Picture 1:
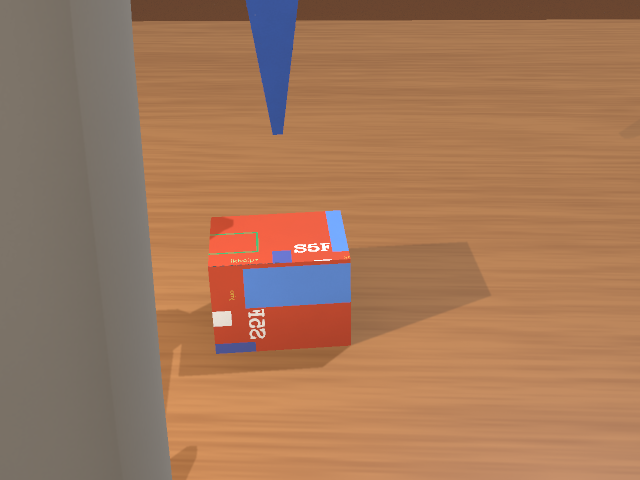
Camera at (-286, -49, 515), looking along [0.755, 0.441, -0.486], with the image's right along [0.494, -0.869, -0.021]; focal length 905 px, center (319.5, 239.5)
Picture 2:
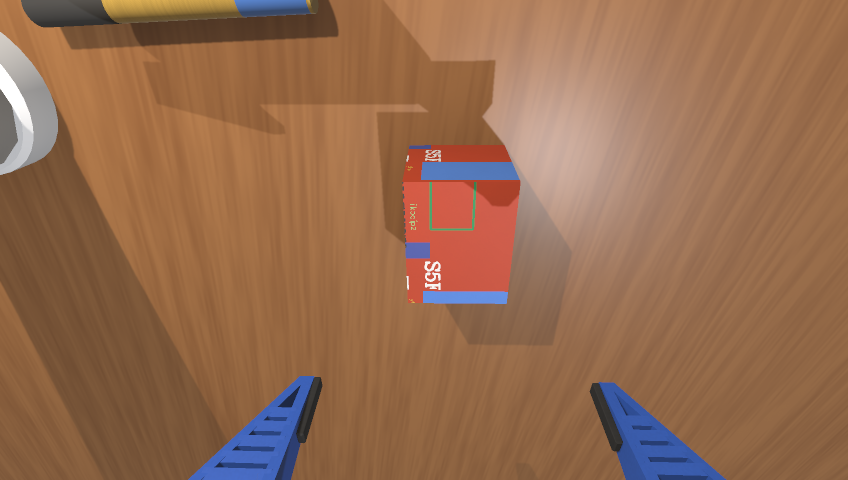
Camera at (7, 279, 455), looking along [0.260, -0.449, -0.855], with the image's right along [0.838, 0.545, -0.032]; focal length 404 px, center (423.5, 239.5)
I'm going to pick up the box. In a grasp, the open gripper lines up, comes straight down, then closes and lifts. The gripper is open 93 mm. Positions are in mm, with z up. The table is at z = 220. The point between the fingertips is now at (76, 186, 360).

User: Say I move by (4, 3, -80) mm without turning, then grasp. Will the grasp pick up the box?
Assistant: No.

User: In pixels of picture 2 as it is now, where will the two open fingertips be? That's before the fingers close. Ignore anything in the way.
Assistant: (370, 255) and (551, 257)
